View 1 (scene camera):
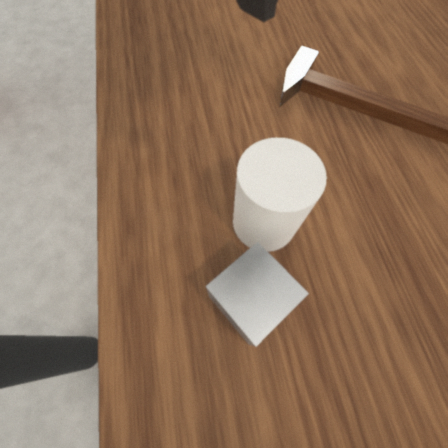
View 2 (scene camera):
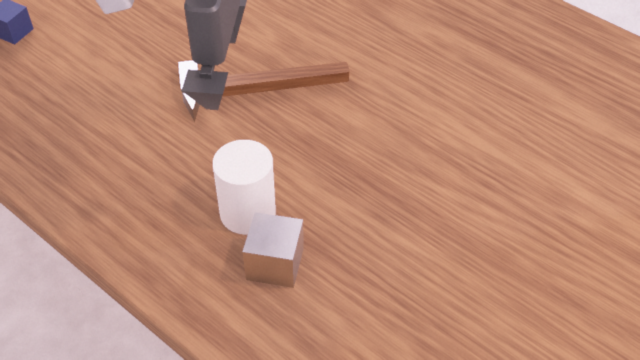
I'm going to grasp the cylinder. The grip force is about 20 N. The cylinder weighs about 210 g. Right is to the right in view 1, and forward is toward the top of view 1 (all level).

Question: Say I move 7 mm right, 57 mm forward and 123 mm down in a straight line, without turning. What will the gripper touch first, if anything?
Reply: Nothing
